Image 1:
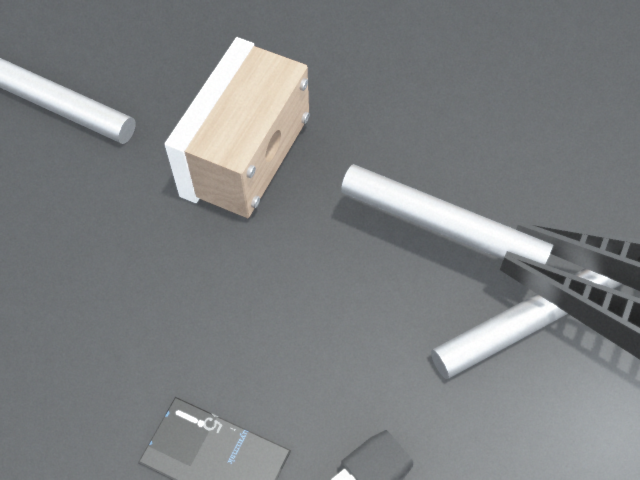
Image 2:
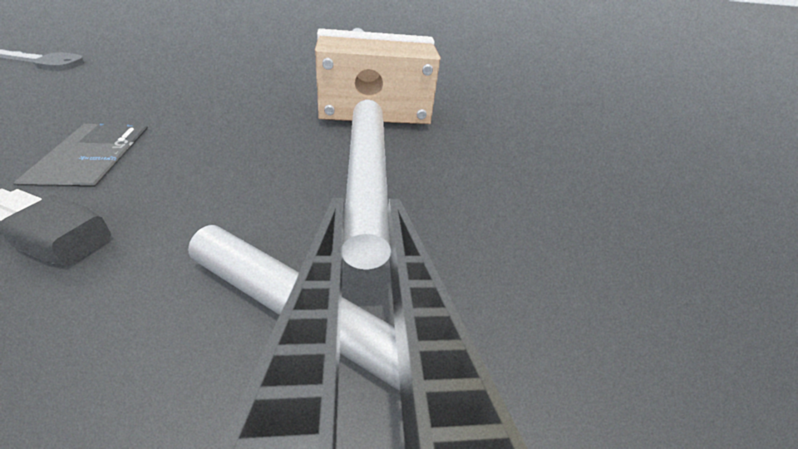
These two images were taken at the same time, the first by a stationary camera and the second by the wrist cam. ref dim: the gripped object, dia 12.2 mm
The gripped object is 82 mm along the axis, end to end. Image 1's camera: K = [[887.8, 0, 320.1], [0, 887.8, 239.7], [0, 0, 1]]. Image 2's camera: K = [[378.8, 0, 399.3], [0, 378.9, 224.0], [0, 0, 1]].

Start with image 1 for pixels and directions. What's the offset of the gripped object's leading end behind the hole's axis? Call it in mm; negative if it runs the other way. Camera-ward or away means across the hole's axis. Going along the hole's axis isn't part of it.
0
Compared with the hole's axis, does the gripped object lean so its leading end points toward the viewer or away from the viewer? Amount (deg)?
1.4 degrees away
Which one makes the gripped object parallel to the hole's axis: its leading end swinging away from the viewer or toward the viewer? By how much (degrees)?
1.4 degrees toward
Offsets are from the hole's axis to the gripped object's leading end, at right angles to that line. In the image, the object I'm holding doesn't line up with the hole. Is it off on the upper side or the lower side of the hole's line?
lower
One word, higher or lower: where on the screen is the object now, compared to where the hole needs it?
lower
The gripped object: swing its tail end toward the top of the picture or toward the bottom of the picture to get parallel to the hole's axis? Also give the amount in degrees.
1.1 degrees up
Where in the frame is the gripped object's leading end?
[348, 178]
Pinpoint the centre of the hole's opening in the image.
[273, 146]
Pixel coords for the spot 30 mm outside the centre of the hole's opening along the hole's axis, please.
[340, 172]
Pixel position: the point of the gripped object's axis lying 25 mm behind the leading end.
[406, 202]
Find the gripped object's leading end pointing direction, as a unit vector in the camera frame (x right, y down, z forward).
[-0.89, -0.38, 0.24]
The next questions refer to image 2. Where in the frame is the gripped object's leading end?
[368, 114]
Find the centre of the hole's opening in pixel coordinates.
[369, 83]
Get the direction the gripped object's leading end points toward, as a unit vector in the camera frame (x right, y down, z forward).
[-0.06, -0.64, 0.77]
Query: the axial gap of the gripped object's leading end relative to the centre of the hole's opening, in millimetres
34
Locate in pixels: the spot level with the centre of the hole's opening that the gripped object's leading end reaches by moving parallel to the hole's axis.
[366, 84]
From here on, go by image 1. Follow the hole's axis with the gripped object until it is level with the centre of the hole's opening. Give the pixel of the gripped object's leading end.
[271, 149]
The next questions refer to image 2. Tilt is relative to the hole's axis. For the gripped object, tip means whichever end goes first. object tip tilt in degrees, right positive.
1.6
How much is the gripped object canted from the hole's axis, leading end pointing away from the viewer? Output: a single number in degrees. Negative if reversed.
+0.8
